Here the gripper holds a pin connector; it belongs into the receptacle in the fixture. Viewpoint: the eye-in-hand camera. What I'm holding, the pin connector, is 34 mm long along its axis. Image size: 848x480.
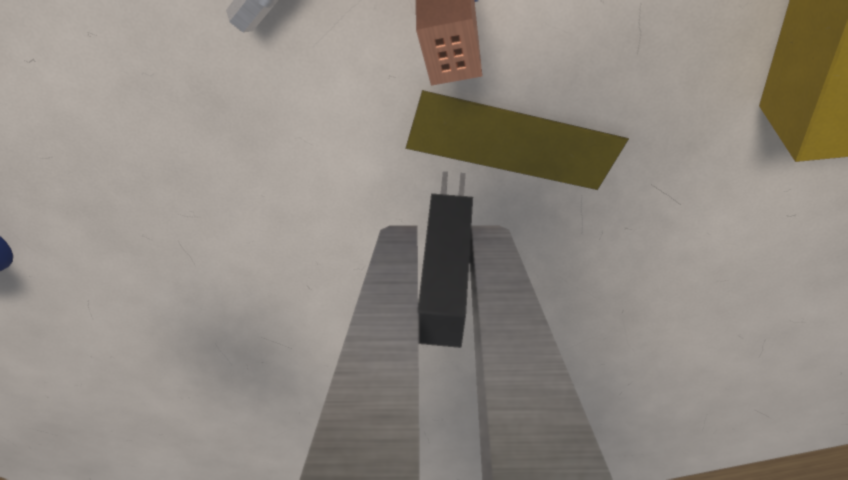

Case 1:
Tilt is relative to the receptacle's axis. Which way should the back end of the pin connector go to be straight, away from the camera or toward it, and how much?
Away from the camera, 3 degrees.
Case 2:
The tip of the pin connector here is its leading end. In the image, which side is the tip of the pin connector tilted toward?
Right
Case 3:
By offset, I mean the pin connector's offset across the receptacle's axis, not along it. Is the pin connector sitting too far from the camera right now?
Yes
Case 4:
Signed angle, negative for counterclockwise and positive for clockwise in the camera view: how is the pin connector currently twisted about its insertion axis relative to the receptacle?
13°
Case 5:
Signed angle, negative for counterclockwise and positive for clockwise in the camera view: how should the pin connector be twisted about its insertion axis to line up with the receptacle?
-13°
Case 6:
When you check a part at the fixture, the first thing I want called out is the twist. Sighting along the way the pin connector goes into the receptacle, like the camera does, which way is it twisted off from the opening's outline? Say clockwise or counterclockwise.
clockwise
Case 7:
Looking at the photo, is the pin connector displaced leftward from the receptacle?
Yes
